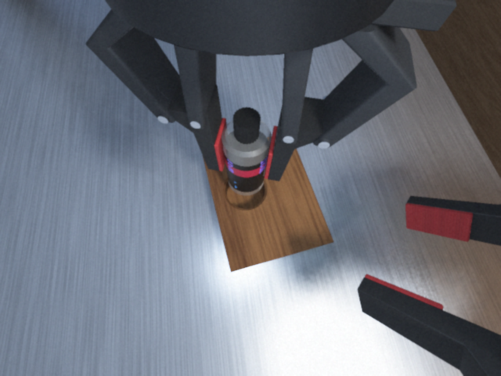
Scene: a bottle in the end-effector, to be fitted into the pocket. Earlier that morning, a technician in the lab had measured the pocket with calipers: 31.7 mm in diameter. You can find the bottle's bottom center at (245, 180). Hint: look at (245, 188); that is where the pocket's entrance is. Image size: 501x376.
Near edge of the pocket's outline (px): (244, 208)
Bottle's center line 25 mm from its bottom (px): (246, 163)
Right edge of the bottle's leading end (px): (260, 180)
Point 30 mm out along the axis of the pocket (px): (245, 173)
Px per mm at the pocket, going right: 1.3
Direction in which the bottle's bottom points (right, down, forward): [0.00, 0.40, 0.92]
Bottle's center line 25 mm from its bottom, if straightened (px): (246, 166)
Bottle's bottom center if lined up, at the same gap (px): (245, 185)
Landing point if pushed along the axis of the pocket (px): (245, 184)

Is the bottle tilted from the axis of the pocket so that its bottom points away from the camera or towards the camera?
Towards

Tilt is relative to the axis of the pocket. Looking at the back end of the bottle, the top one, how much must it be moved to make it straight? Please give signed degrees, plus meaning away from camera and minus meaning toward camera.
-4.6°

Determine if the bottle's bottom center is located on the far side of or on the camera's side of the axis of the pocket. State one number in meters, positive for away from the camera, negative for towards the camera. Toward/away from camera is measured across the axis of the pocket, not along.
+0.004
